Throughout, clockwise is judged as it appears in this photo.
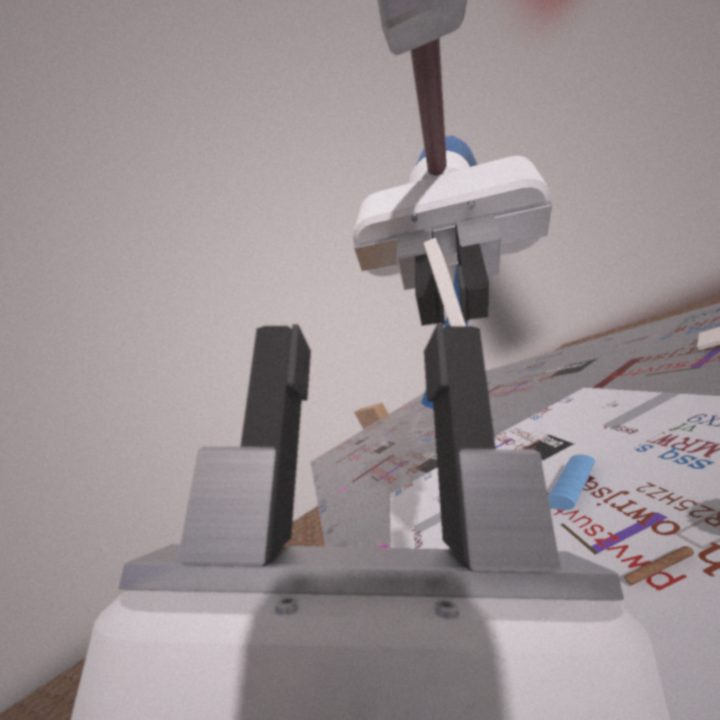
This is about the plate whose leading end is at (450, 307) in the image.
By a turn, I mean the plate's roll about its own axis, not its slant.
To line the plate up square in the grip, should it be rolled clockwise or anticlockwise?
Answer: Clockwise
